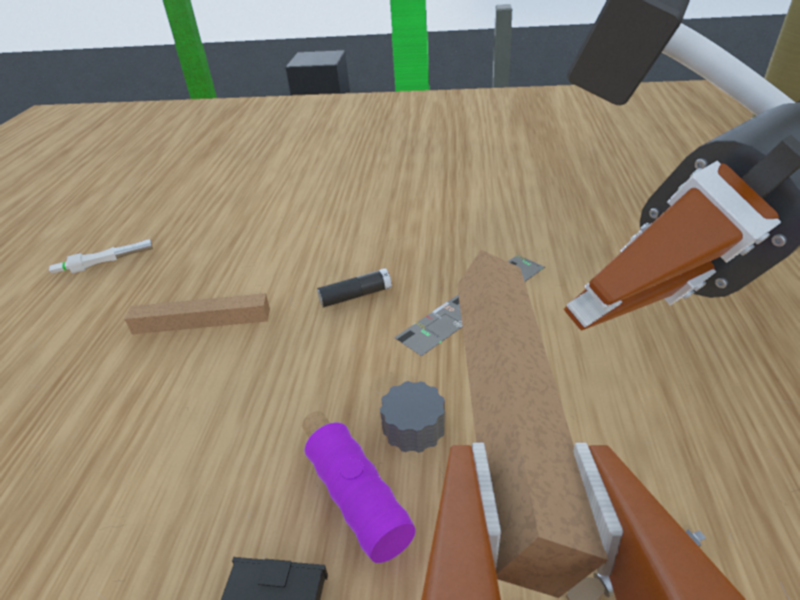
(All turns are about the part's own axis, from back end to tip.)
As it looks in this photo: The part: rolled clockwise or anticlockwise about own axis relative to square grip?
clockwise
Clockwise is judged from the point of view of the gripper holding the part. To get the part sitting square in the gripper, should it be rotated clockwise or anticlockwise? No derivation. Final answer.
anticlockwise
